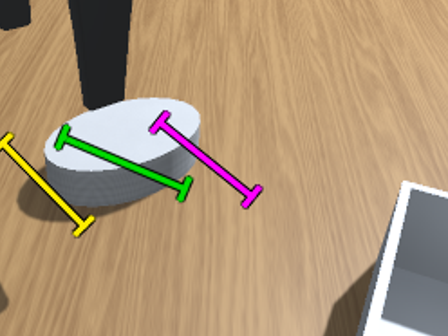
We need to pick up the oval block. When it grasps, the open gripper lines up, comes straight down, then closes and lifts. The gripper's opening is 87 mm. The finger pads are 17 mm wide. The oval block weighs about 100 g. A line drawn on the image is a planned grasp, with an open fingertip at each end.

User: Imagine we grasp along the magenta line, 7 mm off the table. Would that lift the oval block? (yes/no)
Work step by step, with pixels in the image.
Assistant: Open fingertips: (159, 122) and (251, 196)
Way in: a finger hits the oval block at (162, 98).
Answer: no
